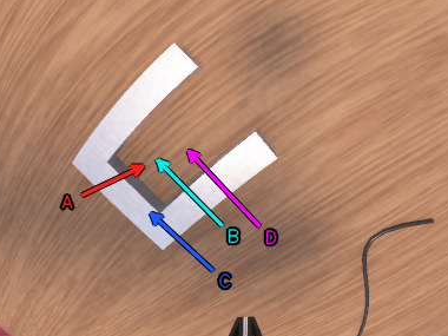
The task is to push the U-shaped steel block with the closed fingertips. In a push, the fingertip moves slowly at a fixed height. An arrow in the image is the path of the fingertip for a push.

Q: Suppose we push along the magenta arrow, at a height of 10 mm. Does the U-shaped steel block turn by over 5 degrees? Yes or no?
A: Yes
